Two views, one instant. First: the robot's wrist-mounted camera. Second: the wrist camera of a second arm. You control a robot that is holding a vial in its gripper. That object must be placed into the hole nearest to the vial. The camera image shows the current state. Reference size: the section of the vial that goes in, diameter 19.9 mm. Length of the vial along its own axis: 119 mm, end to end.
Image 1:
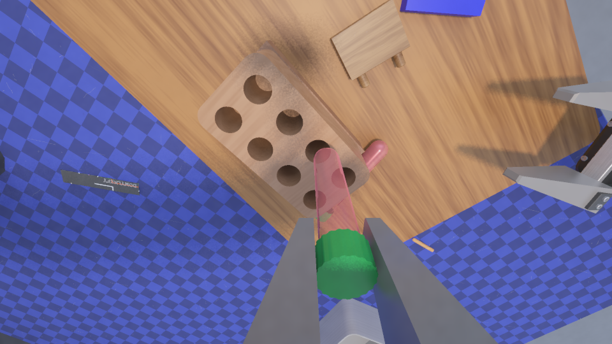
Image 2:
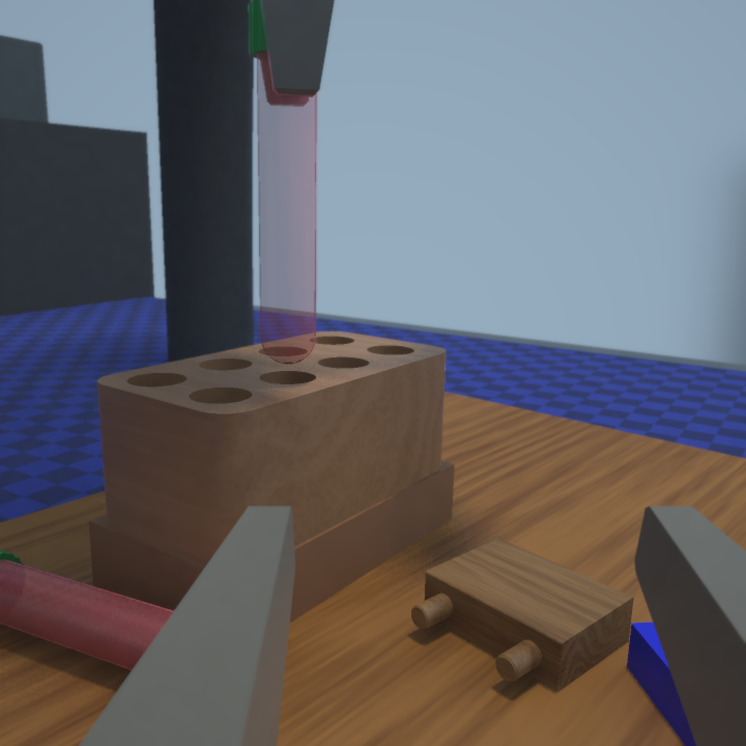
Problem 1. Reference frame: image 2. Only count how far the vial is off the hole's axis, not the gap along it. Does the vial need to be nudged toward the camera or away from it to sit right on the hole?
Away from it

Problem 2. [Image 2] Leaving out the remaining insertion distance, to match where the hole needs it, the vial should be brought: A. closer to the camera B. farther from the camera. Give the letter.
B

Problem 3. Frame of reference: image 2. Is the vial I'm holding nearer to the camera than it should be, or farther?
It's nearer than it should be.
